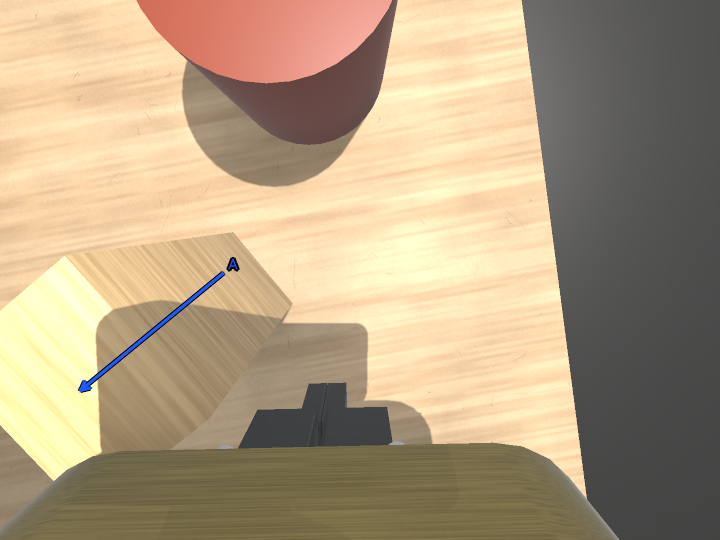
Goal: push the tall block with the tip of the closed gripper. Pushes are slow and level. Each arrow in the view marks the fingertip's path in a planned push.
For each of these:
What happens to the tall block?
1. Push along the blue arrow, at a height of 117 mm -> It starts to tip over.
